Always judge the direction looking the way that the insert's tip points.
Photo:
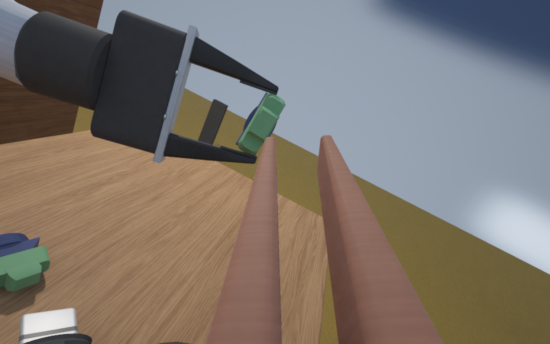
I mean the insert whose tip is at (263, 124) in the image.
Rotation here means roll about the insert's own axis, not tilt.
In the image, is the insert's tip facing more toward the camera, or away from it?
Toward
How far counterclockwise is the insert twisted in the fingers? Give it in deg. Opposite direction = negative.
13.6
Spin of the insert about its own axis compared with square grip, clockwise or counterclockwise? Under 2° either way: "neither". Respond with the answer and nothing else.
Counterclockwise
